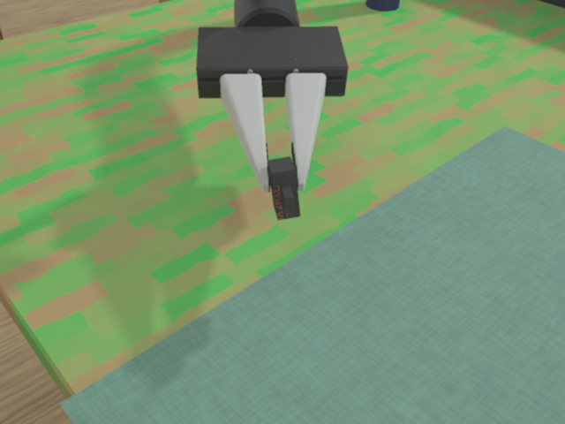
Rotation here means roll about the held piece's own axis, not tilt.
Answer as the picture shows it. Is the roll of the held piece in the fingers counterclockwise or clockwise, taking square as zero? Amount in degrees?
7 degrees counterclockwise
